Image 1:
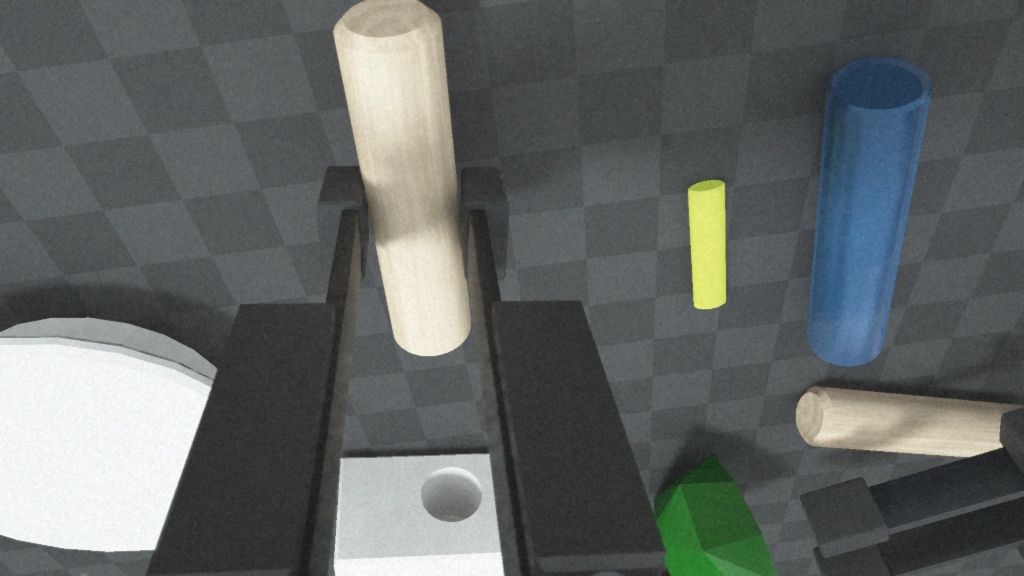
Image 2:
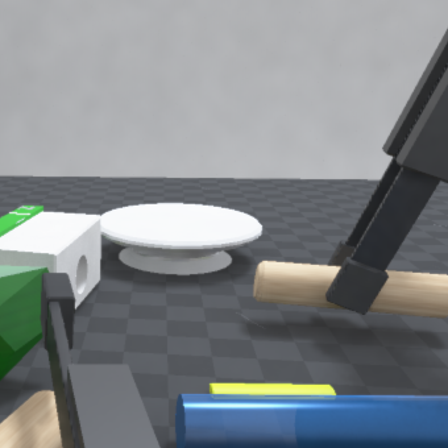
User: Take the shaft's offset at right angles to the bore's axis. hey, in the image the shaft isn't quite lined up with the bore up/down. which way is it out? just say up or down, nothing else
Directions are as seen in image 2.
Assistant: up
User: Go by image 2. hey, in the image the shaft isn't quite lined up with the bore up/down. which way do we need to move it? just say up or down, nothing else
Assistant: down
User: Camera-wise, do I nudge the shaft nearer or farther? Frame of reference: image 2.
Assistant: nearer
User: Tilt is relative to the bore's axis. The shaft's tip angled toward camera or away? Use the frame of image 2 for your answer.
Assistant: toward
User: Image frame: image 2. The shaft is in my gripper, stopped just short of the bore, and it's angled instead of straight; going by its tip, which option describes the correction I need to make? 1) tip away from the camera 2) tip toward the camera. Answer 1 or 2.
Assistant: 1
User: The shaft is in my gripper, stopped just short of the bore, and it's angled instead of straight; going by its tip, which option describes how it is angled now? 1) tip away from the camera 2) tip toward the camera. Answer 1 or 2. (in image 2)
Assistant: 2
